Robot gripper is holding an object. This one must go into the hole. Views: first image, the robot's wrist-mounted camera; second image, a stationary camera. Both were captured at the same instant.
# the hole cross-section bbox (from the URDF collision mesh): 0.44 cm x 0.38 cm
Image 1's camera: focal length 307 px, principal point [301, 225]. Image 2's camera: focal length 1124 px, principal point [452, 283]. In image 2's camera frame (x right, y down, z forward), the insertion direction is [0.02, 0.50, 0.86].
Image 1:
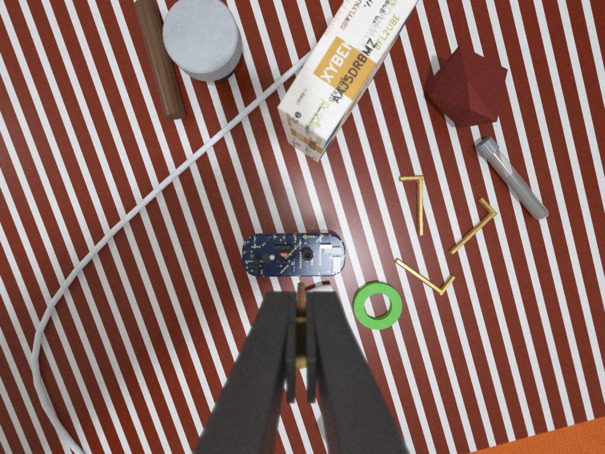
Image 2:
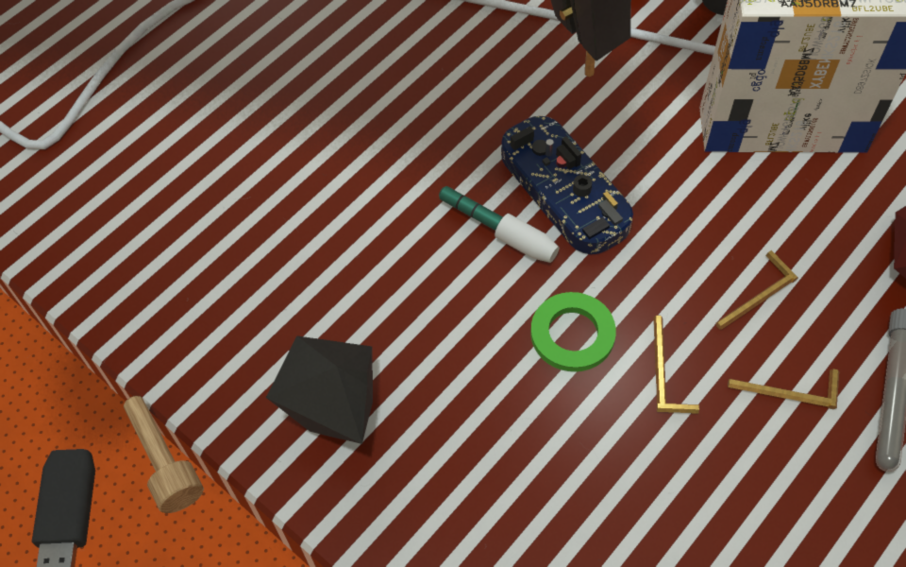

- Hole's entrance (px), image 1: [307, 255]
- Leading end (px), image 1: [301, 285]
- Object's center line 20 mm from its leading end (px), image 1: [301, 302]
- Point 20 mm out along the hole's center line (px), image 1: [307, 261]
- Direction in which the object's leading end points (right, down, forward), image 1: [0.00, -0.13, 0.99]
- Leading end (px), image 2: [589, 73]
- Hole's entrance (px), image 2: [582, 182]
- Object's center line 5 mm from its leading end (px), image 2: [589, 64]
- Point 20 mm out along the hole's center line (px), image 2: [586, 152]
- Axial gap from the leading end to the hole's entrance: 63.2 mm
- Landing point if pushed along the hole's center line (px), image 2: [576, 177]
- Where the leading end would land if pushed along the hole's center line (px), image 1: [302, 256]
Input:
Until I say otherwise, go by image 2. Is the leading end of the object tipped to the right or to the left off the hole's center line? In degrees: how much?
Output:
1 degree right
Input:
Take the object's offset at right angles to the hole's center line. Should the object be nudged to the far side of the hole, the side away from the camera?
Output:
No
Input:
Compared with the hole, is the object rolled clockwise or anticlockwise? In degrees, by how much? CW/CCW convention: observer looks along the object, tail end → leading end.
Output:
Unclear from this view: probably between 20 degrees clockwise and 12 degrees anticlockwise. I'd look again from closer, or from another side.
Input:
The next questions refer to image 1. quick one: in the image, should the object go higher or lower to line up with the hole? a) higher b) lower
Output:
a
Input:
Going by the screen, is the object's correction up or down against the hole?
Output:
The correction is up on the screen.
